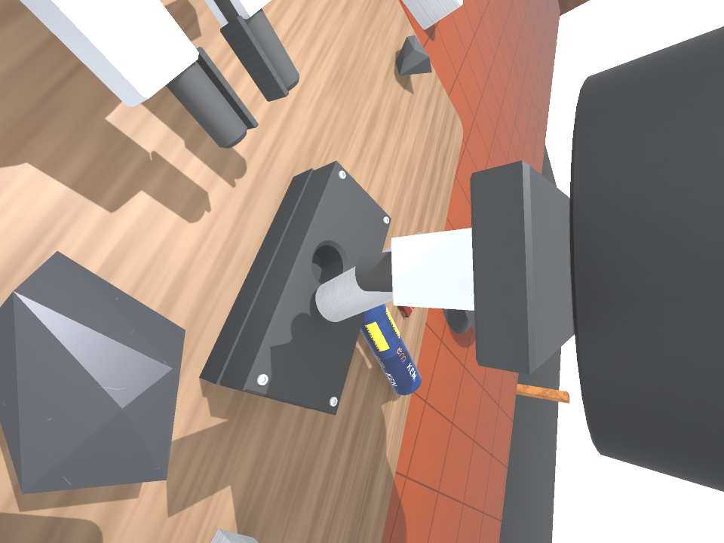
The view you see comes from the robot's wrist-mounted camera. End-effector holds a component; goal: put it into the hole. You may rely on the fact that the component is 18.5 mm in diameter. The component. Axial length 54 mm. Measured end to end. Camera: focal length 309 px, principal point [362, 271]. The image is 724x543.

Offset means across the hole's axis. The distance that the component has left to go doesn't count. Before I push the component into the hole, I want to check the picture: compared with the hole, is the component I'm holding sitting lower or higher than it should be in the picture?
lower
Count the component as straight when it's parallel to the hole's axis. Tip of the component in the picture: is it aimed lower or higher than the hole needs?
lower
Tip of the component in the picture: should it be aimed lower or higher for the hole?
higher
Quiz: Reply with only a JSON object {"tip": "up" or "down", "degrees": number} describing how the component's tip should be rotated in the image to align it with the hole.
{"tip": "up", "degrees": 17}
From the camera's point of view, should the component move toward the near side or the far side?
Toward the far side.
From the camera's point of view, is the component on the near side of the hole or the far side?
The near side.
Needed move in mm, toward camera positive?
-6 mm
